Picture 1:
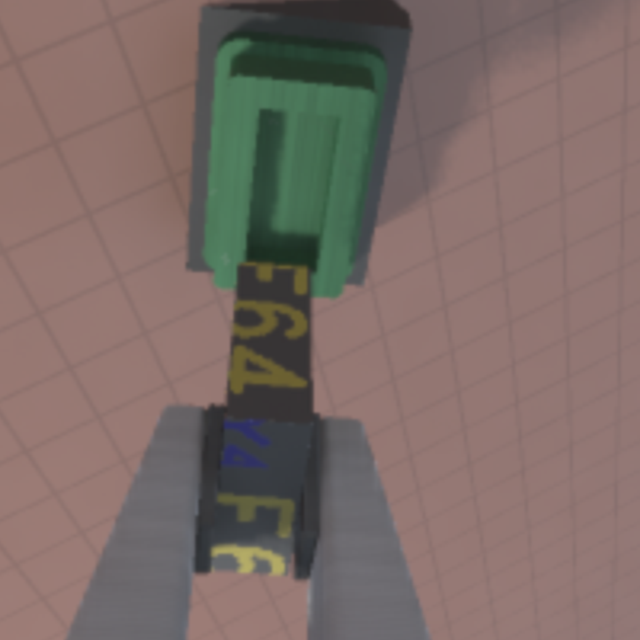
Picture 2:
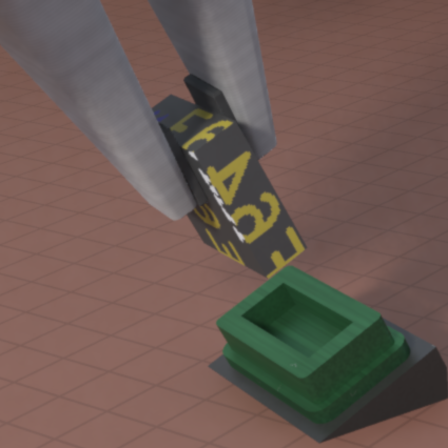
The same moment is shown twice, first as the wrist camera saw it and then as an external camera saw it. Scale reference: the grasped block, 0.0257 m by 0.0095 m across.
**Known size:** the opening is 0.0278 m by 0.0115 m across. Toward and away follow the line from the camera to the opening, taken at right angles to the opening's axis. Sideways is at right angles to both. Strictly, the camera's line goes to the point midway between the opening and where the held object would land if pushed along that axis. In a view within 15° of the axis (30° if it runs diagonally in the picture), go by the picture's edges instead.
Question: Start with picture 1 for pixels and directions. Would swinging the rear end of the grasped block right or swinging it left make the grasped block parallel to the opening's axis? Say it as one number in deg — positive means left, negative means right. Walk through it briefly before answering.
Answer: Leading end at (265, 341)
20 mm back along its center line: (261, 447)
If it were straight, that would be at (262, 449)
The difference has a component of 0.9 px left
At about 8.29 px/mm, that's 0.9 / 8.29 = 0.1 mm
Its rear end leans asin(0.1 / 20) = 0° that way
Answer: 0
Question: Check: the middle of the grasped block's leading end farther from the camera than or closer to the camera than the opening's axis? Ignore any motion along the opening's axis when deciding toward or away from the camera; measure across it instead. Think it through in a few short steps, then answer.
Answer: Picture 1: leading end at (265, 341), opening at (289, 196)
Picture 2: leading end at (254, 245), opening at (295, 318)
Let g be the gap along the axis, d the offset away from picture 1's camera, and s the offset to the right in picture 1
s ≈ -2.9 mm
In picture 1 it looks 19.6 mm out along the axis: 0.54 g + 0.84 d + 0.01 s = 19.6
In picture 2 it looks 15.8 mm out along the axis: 0.85 g - 0.49 d + 0.19 s = 15.8
Solving: g = 23.9 mm, d = 8.0 mm
Answer: Farther
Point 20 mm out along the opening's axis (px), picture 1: (289, 277)
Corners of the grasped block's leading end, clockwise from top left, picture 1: (237, 261), (311, 268), (290, 413), (224, 407)
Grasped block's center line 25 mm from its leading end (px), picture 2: (191, 138)
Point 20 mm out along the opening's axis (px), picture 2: (251, 242)
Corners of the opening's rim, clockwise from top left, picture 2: (240, 315), (283, 282), (353, 322), (308, 358)
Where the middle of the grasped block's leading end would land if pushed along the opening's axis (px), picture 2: (307, 338)
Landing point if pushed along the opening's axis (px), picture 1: (269, 240)
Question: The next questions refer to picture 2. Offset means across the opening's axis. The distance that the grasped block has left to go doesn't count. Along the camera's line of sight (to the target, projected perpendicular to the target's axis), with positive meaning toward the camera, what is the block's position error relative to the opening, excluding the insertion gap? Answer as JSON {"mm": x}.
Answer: {"mm": 8.6}
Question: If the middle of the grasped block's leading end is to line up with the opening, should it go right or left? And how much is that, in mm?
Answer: Left, 0.2 mm
